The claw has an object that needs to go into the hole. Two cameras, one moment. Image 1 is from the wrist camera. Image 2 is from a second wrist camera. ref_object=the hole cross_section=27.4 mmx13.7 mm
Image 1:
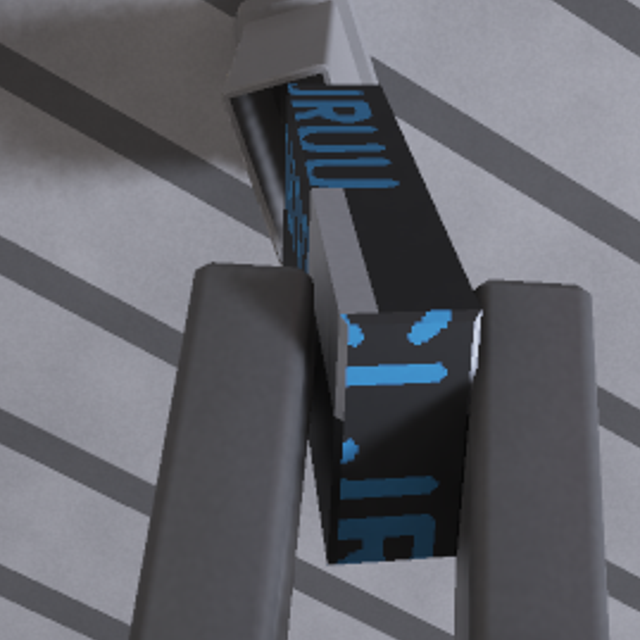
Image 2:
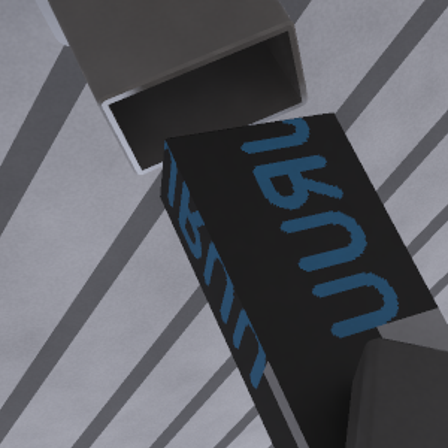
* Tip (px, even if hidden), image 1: [329, 171]
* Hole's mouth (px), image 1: [304, 171]
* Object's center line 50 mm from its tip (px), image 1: [381, 364]
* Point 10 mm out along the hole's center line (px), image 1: [300, 200]
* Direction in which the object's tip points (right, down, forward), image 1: [-0.18, -0.31, 0.93]
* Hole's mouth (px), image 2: [212, 103]
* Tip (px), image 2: [245, 150]
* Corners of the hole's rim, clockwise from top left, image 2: [107, 104], [288, 30], [302, 102], [142, 170]
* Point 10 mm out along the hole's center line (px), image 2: [238, 150]
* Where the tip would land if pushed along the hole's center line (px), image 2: [228, 121]
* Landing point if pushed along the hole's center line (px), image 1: [331, 153]
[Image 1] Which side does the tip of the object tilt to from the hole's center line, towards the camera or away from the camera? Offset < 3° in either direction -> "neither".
neither
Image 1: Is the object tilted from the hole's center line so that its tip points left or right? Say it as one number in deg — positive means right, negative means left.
-8
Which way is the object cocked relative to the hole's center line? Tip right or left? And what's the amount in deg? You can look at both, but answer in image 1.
Left, 8°
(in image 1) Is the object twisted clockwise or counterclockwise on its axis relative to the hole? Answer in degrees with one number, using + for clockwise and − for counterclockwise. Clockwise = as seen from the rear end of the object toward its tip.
19
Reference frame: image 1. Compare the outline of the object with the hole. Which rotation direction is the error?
Clockwise
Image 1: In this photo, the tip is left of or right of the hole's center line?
Right
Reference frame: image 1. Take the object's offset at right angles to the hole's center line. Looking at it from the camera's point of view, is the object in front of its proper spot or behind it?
front
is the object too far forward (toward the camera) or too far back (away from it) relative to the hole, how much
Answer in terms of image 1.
too far forward, 3.1 mm
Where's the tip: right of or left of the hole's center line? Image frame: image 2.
Right
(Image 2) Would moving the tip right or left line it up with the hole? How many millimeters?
Left, 0.8 mm
